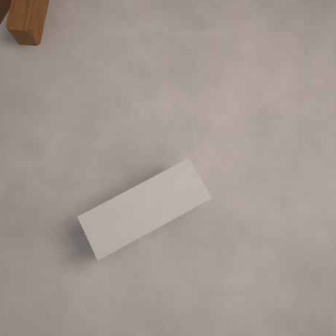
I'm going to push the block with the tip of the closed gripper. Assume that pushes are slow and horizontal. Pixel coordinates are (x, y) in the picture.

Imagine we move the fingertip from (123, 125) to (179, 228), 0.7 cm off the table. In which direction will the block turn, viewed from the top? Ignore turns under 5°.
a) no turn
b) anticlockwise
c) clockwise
c
